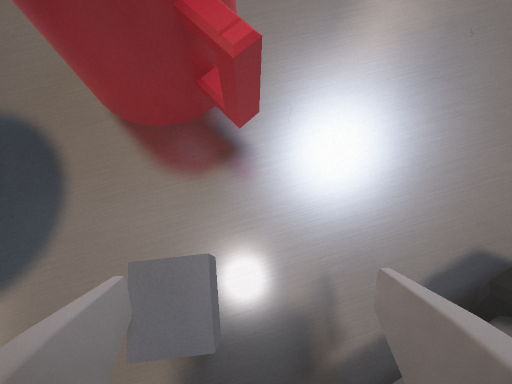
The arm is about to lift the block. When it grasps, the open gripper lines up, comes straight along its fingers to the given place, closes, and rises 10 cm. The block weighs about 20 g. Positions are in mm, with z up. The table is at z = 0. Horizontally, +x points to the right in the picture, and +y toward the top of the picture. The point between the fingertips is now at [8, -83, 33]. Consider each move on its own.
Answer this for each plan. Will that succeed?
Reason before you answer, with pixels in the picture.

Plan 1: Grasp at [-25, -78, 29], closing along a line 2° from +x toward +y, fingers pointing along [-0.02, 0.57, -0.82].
Open fingertips: [41, 278] and [275, 271]
Their height above the table: 29 mm
Way in: clear.
Between the pads: nothing. They close 3 mm short of it.
Answer: No.

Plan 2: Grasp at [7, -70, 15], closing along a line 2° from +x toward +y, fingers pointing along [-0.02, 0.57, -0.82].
Open fingertips: [150, 259] and [352, 253]
Their height above the table: 15 mm
Way in: a finger hits the block at [134, 298].
Answer: No.

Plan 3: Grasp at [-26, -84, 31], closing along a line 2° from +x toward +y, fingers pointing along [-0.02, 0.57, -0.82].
Open fingertips: [29, 297] and [273, 289]
Their height above the table: 31 mm
Way in: clear.
Between the pads: nothing. They close 6 mm short of it.
Answer: No.
